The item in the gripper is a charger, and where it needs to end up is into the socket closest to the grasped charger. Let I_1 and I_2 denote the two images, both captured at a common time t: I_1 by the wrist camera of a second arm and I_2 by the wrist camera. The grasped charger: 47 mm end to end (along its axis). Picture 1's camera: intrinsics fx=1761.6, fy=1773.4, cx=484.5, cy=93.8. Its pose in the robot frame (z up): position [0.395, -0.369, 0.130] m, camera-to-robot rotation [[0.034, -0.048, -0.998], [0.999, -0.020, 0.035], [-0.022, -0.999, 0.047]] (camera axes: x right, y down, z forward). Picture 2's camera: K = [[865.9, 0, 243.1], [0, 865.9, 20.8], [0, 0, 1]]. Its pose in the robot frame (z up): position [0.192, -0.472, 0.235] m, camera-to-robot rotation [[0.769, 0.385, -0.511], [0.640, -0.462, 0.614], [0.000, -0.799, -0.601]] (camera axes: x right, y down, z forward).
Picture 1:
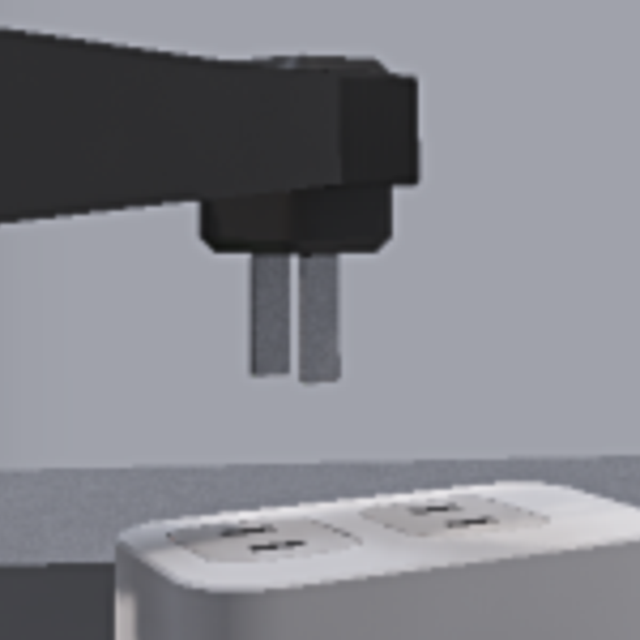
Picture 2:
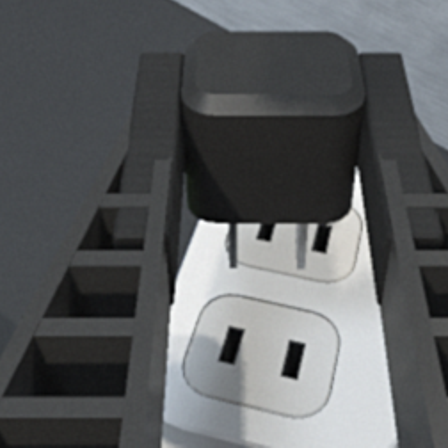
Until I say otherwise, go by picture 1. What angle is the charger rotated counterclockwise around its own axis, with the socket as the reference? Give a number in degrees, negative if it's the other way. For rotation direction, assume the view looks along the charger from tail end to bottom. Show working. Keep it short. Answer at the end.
Across its bottom, its midline runs from (277, 381) to (311, 377)
Matched to the socket, that would run from (274, 380) to (314, 378)
So it's rolled about 15° counterclockwise
So: 15

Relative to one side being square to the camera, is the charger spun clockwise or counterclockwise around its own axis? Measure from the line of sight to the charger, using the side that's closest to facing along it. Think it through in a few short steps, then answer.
Across its bottom, its midline runs from (277, 381) to (311, 377)
Square to the camera, that would run from (273, 379) to (315, 379)
So it's rolled about 36° counterclockwise
So: Counterclockwise

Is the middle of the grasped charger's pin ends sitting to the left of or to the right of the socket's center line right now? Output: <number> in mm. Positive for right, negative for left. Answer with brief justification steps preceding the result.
Bottom at (294, 379), socket at (262, 538)
Gap along the axis ≈ 22.6 mm
Pushed straight in, it lands at (297, 532)
Its miss has a component of 35.2 px right
Scale that way ≈ 6.81 px/mm
Offset = 35.2 / 6.81 = 5.2 mm
So: 5.2

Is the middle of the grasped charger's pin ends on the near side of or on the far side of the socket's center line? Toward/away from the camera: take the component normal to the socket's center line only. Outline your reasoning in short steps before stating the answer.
Picture 1: bottom at (294, 379), socket at (262, 538)
Picture 2: bottom at (266, 256), socket at (262, 352)
Let g be the gap along the axis, d the offset away from picture 1's camera, and s the offset to the right in picture 1
s ≈ 5.2 mm
In picture 1 it looks 22.7 mm out along the axis: 0.98 g + 0.19 d = 22.7
In picture 2 it looks 0.4 mm across the axis (right is positive): -0.84 d + 0.54 s = 0.4
Solving: g = 22.6 mm, d = 2.9 mm
So: Far side
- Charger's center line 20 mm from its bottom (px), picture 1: (294, 244)
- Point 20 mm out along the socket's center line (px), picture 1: (259, 400)
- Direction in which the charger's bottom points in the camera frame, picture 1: [0.01, 1.00, -0.06]
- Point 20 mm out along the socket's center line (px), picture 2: (263, 291)
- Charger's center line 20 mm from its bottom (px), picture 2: (268, 182)
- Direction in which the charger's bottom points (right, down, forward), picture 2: [0.00, 0.81, 0.59]
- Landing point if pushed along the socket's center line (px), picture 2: (264, 326)
